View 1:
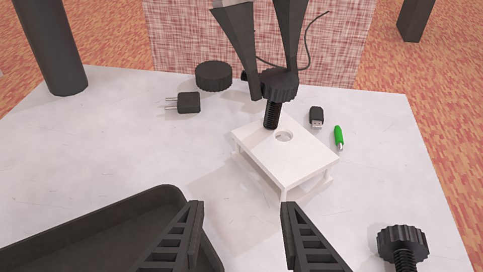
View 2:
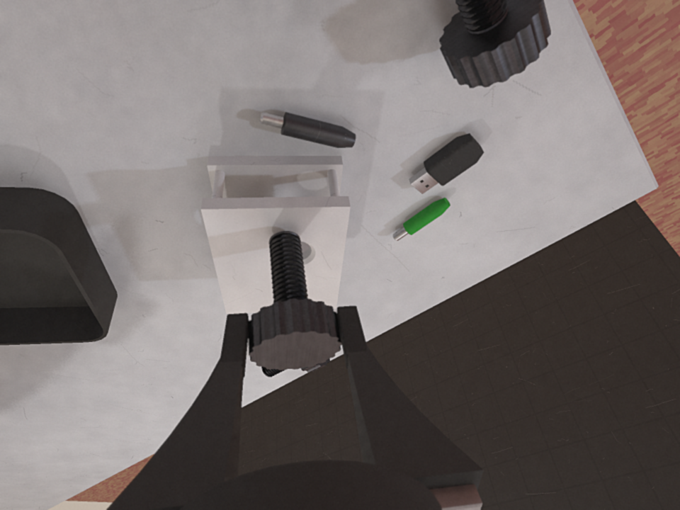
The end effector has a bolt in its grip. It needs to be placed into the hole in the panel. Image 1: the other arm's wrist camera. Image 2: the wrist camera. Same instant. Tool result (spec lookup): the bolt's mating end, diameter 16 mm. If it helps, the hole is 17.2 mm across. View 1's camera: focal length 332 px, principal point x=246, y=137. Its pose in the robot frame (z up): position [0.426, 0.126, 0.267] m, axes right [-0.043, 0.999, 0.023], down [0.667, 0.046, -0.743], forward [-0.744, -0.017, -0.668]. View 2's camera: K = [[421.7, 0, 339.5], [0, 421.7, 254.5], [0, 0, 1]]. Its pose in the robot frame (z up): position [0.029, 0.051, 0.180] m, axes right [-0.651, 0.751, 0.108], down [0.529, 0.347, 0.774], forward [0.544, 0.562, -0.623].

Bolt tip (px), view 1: x=270, y=125
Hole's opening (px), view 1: x=283, y=134
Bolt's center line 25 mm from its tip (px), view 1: x=273, y=107
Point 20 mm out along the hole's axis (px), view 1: x=285, y=119
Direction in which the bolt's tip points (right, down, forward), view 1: [-0.10, 0.73, 0.68]
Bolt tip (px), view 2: x=284, y=240
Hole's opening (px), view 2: x=295, y=254
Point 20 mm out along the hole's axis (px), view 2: x=297, y=285
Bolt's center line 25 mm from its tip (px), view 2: x=289, y=282
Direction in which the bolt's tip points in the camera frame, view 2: [-0.16, -0.81, 0.57]
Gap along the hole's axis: 4 mm
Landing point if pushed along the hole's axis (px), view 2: x=284, y=234
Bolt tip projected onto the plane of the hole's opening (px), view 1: x=269, y=128

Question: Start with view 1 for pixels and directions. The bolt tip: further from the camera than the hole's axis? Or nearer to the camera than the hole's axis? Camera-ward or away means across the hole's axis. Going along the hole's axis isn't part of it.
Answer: Further

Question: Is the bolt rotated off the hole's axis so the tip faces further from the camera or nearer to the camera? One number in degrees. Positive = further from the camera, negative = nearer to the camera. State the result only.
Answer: 0

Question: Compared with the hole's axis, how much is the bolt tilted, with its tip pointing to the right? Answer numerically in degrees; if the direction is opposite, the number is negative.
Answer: -4

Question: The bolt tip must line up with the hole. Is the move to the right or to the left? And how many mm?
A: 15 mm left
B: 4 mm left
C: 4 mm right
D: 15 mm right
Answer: D
